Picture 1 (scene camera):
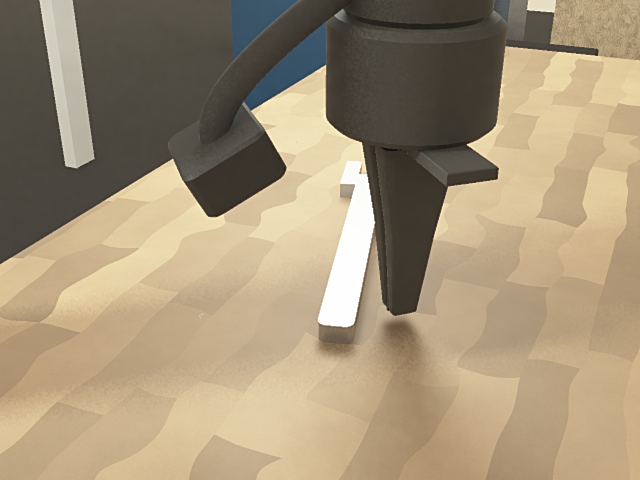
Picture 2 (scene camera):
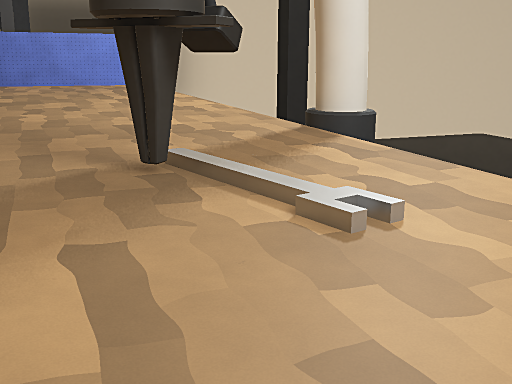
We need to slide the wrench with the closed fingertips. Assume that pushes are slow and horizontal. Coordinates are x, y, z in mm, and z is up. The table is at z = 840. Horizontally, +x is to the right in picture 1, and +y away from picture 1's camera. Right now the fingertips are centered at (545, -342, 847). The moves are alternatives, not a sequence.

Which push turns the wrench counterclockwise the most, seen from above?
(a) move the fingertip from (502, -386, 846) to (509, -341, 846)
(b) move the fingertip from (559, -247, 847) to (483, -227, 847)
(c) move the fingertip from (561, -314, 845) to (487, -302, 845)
(b)

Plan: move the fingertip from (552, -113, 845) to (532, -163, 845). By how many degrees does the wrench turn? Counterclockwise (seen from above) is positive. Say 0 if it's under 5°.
0

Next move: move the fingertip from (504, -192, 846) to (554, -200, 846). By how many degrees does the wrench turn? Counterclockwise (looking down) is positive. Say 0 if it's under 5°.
-17

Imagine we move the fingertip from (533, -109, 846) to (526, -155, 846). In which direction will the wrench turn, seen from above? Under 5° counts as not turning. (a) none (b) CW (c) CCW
a

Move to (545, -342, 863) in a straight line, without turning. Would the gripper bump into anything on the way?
No.

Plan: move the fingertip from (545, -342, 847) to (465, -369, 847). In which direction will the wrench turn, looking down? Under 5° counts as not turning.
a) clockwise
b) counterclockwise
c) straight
a

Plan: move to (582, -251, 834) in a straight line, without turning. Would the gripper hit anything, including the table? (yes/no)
yes

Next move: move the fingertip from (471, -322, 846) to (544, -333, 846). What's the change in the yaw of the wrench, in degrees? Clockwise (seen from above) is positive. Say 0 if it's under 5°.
-18

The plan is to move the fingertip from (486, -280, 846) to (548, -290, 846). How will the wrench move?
It slides, and turns counterclockwise by about 20° (seen from above).
